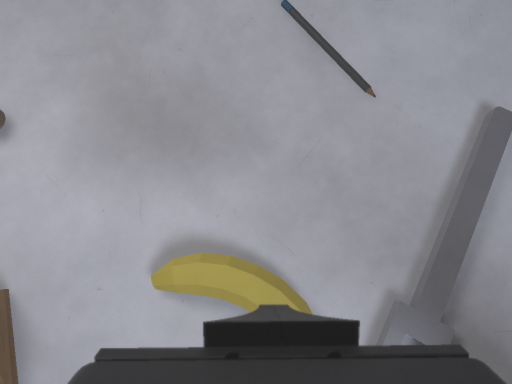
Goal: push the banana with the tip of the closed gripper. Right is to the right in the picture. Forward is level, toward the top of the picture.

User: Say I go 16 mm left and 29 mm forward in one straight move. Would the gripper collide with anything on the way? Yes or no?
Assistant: No
